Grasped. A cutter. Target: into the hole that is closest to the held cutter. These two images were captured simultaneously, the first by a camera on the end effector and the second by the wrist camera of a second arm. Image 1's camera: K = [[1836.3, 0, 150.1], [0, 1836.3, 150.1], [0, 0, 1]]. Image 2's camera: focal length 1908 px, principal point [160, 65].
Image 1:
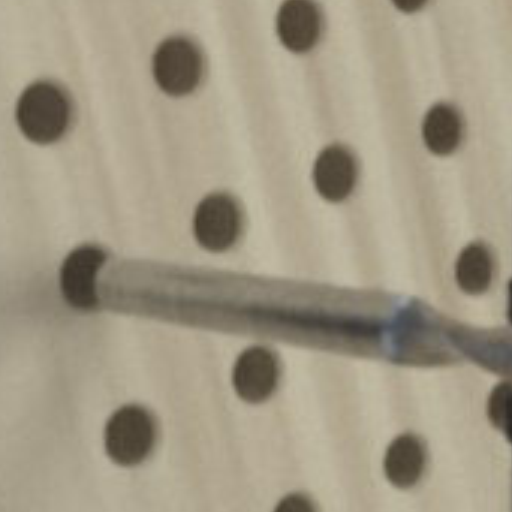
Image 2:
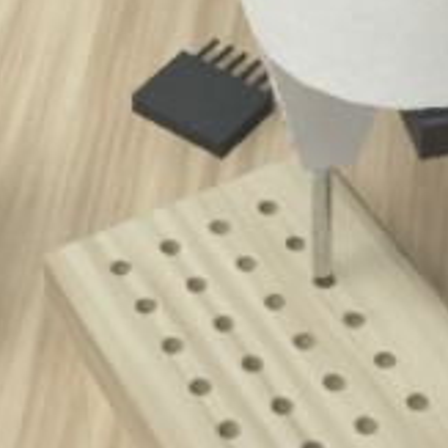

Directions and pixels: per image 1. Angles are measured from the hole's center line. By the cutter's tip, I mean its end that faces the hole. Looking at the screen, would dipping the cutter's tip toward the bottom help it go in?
Yes
